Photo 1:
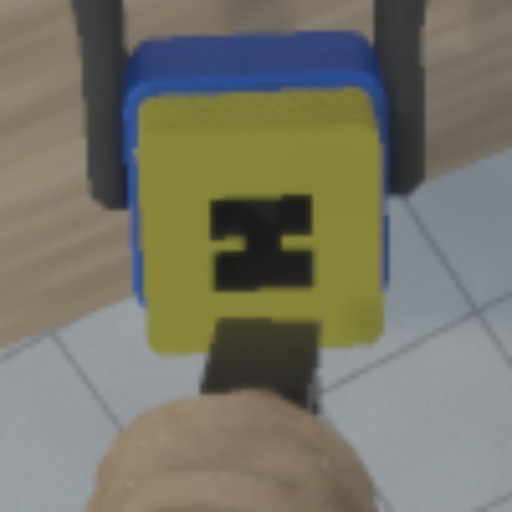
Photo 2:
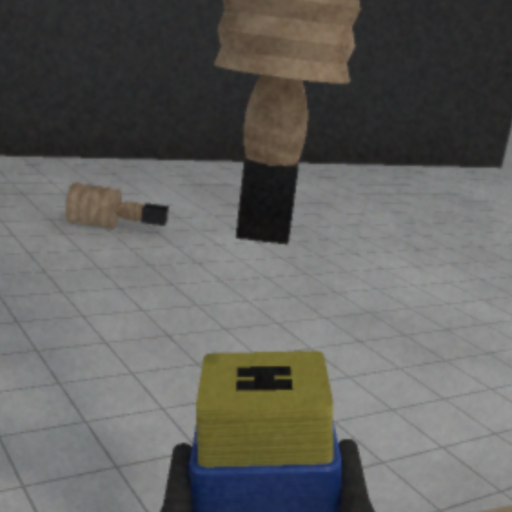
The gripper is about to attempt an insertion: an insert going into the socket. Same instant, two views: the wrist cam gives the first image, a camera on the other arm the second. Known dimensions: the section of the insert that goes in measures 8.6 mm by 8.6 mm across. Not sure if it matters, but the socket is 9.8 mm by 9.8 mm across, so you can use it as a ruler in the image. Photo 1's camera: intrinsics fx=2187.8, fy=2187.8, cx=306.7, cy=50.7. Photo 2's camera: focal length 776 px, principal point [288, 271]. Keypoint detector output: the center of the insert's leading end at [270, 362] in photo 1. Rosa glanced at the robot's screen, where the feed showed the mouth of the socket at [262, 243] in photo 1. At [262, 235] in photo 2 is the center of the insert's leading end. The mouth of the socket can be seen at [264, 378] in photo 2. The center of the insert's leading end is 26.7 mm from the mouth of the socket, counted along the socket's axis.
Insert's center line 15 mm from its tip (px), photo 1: [251, 454]
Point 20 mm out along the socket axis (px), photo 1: [269, 341]
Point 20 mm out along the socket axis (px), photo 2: [262, 270]
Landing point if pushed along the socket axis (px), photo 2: [265, 381]
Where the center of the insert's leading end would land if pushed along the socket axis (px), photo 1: [260, 229]
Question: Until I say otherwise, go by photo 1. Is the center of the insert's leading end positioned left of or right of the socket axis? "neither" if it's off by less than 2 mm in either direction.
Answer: neither
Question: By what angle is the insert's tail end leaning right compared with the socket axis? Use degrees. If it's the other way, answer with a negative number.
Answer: -8
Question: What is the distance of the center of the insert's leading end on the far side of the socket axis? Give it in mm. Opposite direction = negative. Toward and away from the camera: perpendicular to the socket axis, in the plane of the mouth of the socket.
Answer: -1.5
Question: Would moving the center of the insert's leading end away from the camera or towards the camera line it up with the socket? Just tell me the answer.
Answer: Away
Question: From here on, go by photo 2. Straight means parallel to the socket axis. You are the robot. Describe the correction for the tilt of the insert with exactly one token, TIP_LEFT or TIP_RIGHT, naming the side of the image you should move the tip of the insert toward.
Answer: TIP_RIGHT
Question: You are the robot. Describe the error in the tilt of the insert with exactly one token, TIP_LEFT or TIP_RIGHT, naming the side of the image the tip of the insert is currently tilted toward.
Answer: TIP_LEFT
